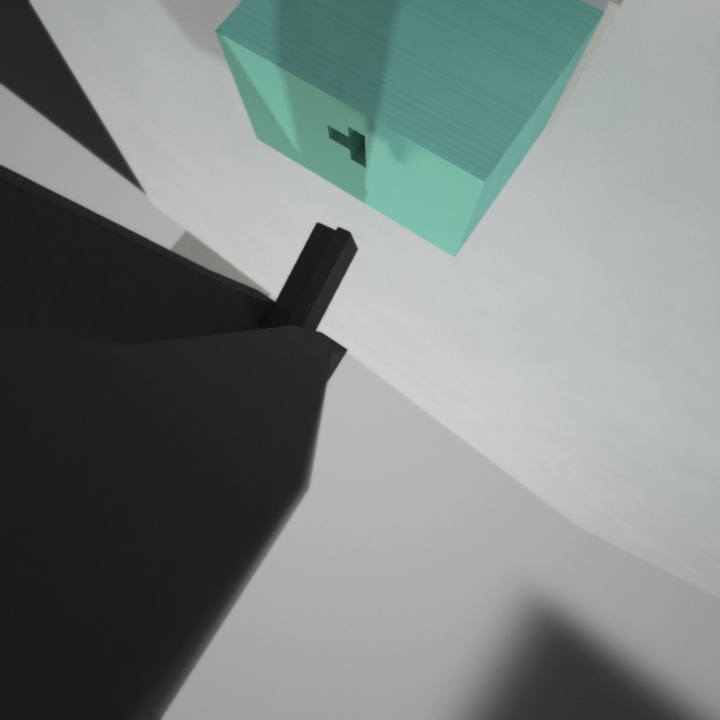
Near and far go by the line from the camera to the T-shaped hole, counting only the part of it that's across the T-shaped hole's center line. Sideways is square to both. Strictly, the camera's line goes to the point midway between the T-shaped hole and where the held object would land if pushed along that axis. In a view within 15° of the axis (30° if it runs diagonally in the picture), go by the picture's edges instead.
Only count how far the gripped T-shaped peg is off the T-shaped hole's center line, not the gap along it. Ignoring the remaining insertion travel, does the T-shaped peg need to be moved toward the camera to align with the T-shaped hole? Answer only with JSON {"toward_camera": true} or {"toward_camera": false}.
{"toward_camera": false}

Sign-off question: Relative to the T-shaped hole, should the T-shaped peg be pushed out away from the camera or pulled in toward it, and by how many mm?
Out away from the camera, 5.2 mm

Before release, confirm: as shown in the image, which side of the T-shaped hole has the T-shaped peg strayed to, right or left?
Right

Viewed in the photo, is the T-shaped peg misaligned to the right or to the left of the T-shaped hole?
Right

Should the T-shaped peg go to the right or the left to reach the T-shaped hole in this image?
The left

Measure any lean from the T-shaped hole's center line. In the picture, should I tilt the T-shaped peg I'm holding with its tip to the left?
No

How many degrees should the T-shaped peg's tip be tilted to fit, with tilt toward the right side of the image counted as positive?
10°

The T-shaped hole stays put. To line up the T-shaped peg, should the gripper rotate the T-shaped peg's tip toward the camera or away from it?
Rotate the tip 5° away from the camera.

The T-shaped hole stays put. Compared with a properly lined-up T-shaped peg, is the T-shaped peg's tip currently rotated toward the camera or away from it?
The tip is rotated 5° toward the camera.
